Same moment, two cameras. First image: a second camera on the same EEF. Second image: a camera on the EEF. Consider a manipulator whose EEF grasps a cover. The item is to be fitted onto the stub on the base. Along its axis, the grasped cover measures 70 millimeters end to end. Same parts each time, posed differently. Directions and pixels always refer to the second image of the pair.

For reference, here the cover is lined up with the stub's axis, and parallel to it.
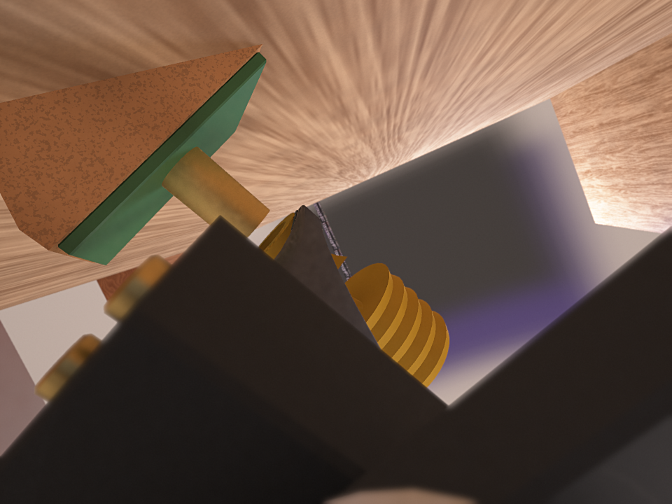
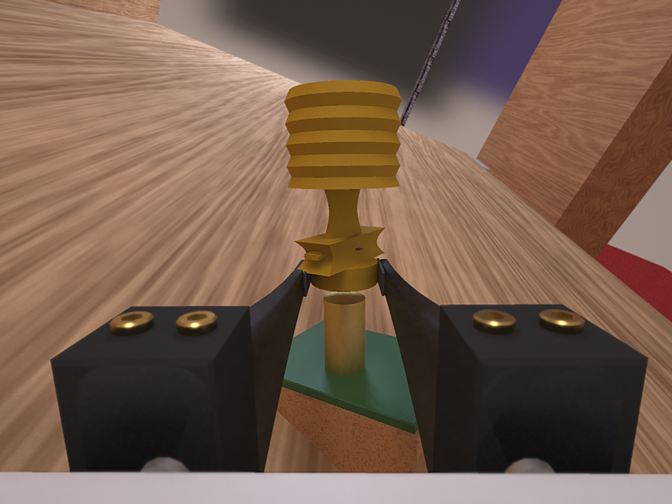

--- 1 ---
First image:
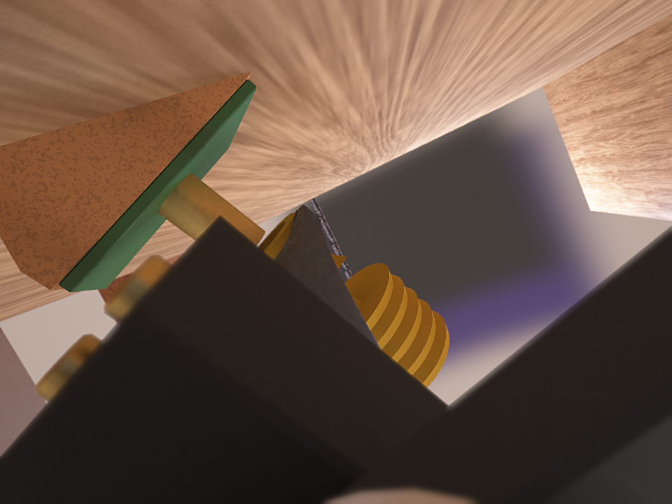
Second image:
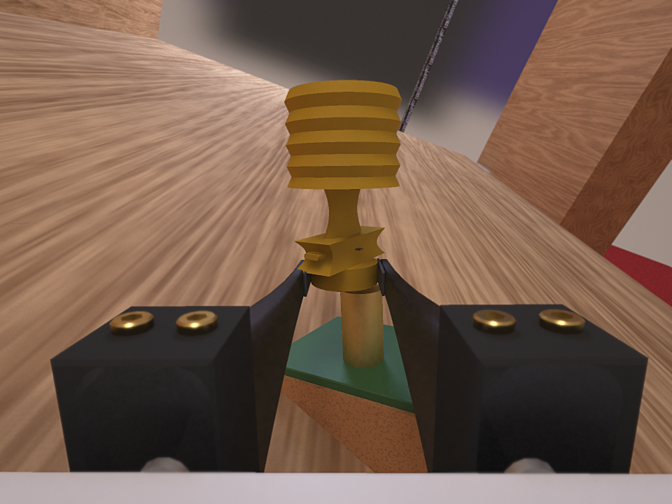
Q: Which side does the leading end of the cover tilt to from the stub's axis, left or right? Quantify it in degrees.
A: left, 2°

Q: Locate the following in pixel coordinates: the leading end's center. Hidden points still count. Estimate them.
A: [344, 281]

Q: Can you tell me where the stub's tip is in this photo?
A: [361, 287]

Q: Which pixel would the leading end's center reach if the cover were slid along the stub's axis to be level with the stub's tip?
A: [344, 288]

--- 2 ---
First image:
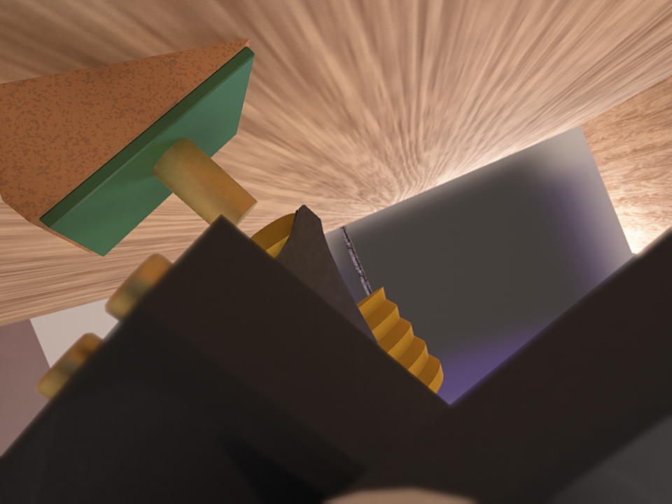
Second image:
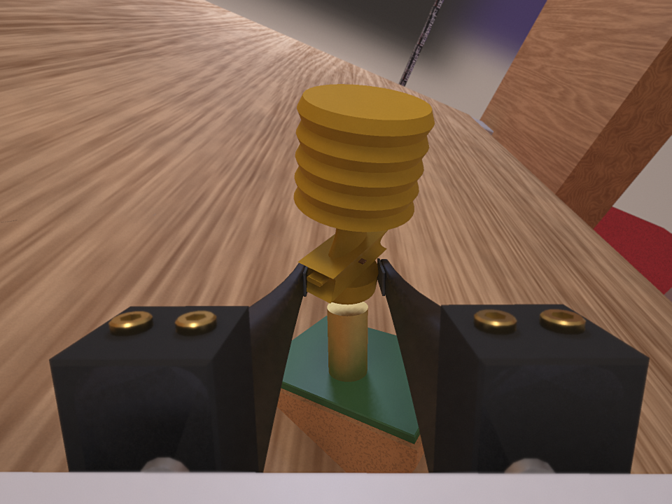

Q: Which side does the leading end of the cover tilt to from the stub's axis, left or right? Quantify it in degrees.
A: left, 6°

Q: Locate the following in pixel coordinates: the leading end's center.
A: [343, 282]

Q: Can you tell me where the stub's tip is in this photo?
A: [347, 306]

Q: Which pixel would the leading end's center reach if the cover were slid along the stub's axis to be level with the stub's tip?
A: [343, 306]

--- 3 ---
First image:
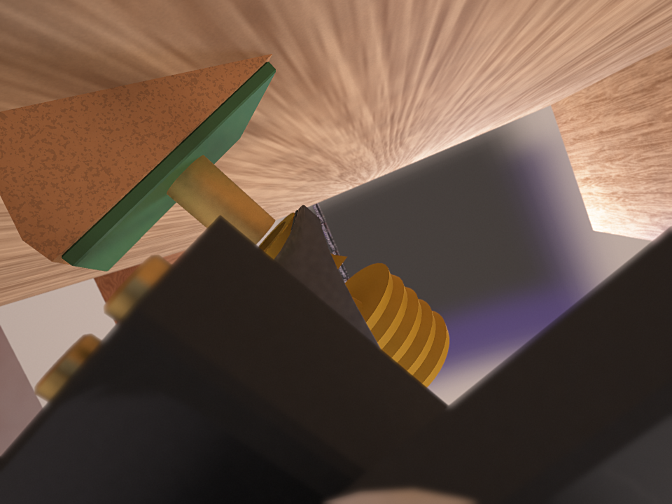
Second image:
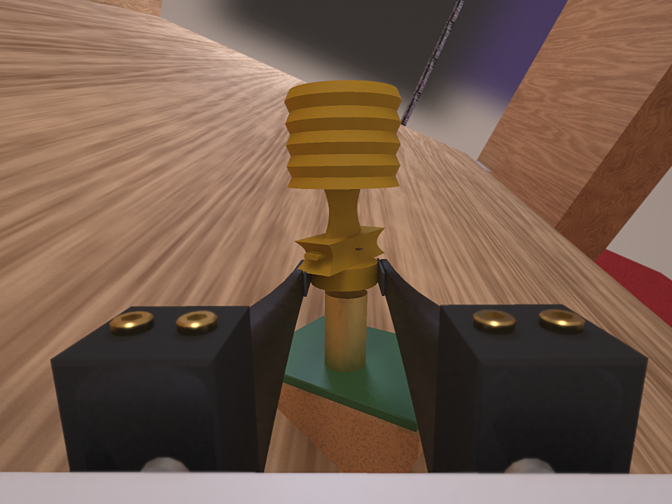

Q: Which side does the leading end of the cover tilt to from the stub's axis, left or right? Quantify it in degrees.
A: right, 1°

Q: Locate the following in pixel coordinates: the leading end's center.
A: [344, 281]

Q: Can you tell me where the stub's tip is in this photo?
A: [346, 291]

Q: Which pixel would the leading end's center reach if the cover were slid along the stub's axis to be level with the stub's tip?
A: [344, 289]

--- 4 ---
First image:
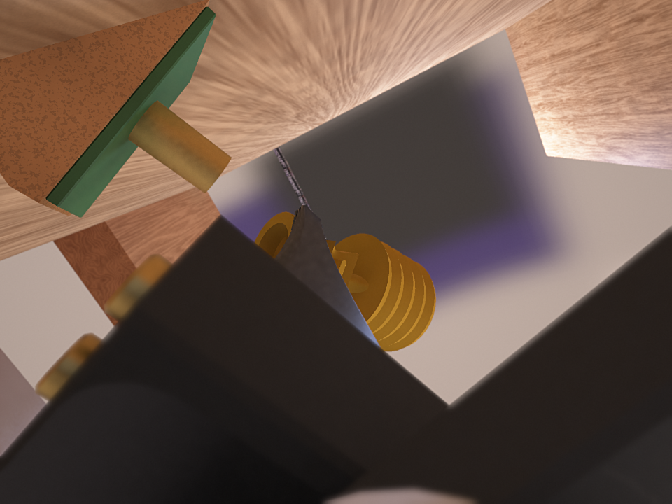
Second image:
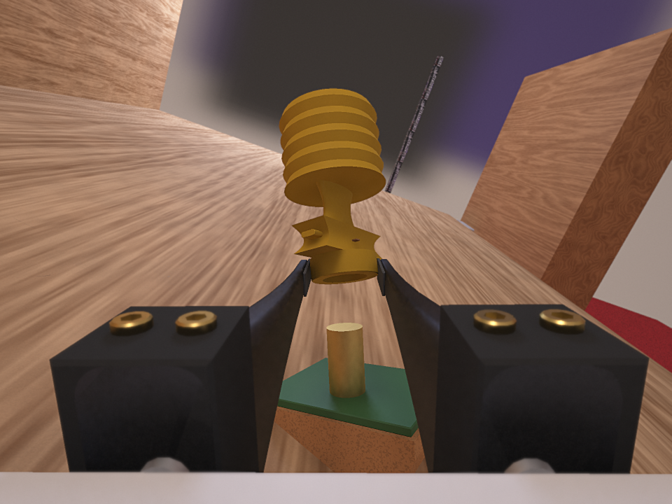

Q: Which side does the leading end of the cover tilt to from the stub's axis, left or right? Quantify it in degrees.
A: right, 4°

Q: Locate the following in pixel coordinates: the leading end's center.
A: [345, 278]

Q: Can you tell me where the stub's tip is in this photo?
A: [344, 326]

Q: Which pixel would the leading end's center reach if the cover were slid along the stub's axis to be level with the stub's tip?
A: [348, 342]
